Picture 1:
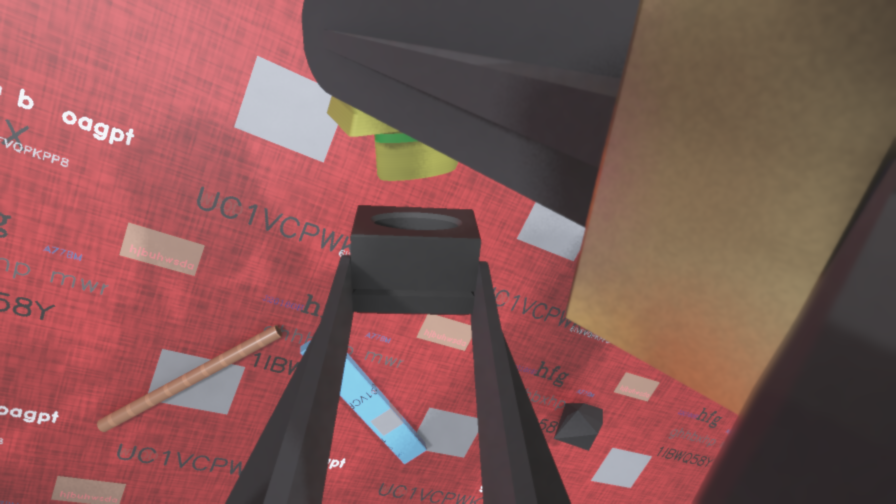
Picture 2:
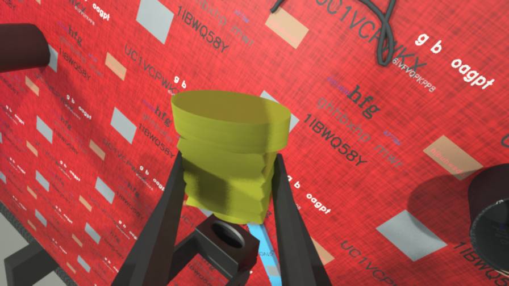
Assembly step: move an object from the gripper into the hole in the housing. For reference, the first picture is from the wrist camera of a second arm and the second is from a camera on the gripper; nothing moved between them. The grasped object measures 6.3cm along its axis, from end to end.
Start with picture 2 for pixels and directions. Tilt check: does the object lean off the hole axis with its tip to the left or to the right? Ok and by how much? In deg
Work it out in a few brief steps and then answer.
Tip at (231,216)
50 mm back along its center line: (229,133)
If it were straight, that would be at (236,136)
The difference has a component of 6.6 px to the left
At about 2.49 px/mm, that's 6.6 / 2.49 = 2.7 mm
Its back end leans asin(2.7 / 50) = 3° that way, so its tip points to the right
So: Right, 3 deg
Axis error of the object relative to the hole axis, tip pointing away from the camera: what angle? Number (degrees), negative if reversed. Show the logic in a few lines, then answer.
If it were straight, the object would be seen about 38° from end-on
It's seen about 40° from end-on
Its back end leans 40 - 38 = 2° further from the camera, so its tip points nearer to the camera
So: -2
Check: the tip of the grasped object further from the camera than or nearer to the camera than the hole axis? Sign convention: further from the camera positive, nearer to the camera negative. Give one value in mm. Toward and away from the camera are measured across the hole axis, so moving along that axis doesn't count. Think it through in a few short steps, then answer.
Picture 2: tip at (231,216), hole at (227,234)
Picture 1: tip at (418,172), hole at (416,220)
Let g be the gap along the axis, d the offset away from picture 2's camera, and s the offset to the right in picture 2
s ≈ 1.9 mm
In picture 2 it looks 8.4 mm out along the axis: 0.57 g + 0.82 d - 0.01 s = 8.4
In picture 1 it looks 11.7 mm out along the axis: 0.9 g + 0.33 d + 0.29 s = 11.7
Solving: g = 11.6 mm, d = 2.2 mm
So: +2.2
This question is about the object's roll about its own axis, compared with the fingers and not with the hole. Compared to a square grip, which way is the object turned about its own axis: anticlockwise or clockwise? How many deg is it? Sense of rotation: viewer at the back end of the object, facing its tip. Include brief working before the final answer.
Across its tip, its midline runs from (214,212) to (249,221)
Square in the fingers, that would run from (212,217) to (250,216)
So it's rolled about 20° clockwise
So: Clockwise, 20 deg
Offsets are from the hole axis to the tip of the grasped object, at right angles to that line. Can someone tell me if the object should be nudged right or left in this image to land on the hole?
It should be nudged left.
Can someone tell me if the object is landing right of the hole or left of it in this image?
It's landing right of it.
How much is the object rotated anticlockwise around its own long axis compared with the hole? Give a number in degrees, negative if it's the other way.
+21
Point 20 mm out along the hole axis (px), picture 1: (419,142)
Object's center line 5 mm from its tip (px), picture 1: (418,153)
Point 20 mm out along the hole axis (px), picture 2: (228,209)
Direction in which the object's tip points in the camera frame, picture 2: [-0.03, 0.83, 0.56]
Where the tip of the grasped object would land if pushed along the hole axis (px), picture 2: (230,230)
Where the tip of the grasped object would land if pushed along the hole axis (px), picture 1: (416,215)
